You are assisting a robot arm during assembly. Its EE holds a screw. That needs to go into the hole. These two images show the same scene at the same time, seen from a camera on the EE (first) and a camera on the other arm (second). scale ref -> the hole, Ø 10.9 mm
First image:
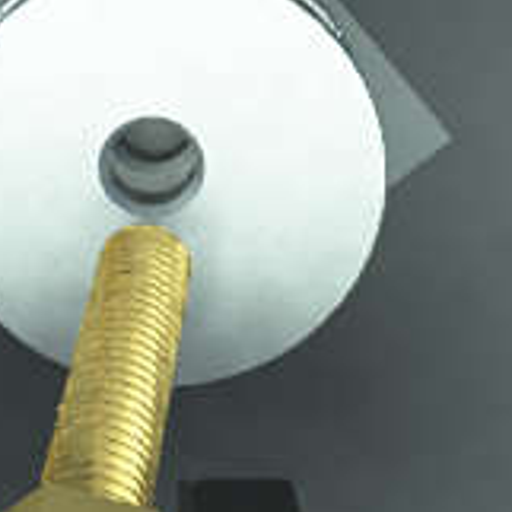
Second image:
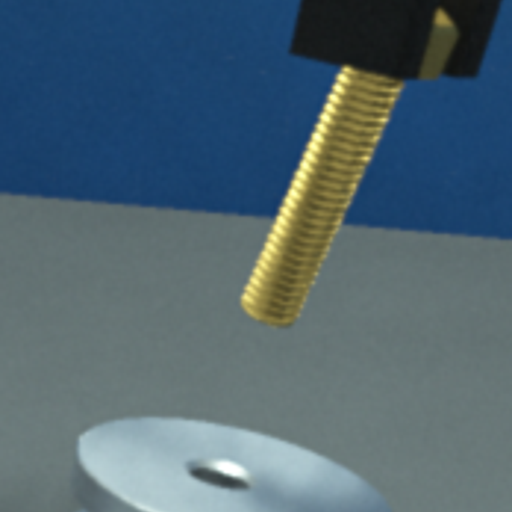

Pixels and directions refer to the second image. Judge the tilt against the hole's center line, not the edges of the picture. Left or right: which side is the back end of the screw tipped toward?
Right
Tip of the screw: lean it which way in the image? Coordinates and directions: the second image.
Right
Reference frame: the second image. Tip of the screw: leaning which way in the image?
Left
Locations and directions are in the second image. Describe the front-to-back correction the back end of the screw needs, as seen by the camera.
Leaning away from the camera
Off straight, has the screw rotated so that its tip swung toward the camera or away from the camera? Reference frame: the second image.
Away from the camera
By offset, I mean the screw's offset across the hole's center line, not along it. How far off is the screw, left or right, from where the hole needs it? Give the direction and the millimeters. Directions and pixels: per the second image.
1 mm right
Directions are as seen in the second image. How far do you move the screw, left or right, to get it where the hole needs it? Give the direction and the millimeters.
1 mm left
